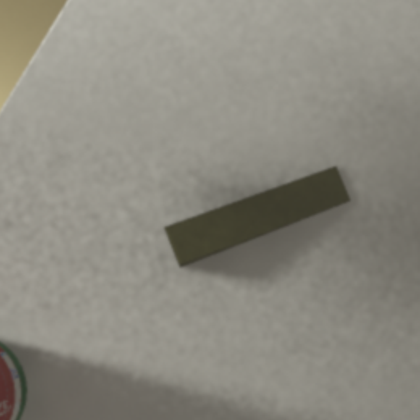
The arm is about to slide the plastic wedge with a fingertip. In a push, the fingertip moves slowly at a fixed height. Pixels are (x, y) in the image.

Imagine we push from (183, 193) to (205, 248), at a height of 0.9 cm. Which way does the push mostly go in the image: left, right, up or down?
down

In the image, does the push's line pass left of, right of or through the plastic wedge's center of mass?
Left of it

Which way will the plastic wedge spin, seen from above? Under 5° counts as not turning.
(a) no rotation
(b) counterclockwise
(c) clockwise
b
